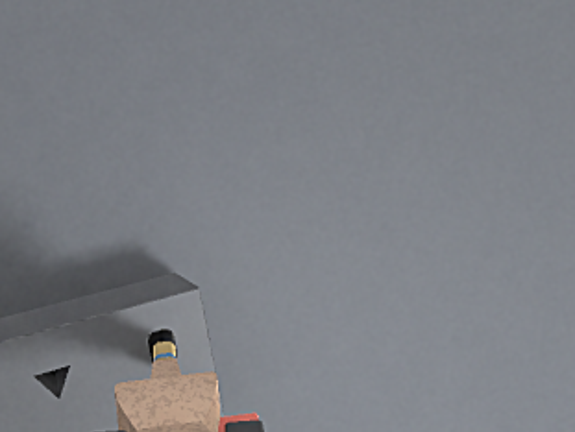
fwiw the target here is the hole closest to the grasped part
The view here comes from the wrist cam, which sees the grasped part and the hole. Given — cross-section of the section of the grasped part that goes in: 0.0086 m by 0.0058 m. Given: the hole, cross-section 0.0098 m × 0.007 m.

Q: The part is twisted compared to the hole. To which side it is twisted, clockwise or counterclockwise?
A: Clockwise

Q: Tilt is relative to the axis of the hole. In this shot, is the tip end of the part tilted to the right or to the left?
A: It's tilted to the right.

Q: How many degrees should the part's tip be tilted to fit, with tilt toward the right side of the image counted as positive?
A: -12.6°

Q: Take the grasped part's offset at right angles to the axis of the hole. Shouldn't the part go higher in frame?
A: Yes

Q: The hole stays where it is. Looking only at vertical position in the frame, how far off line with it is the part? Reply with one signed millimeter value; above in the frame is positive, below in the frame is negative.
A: -1.5 mm

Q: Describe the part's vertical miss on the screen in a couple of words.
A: Too far down
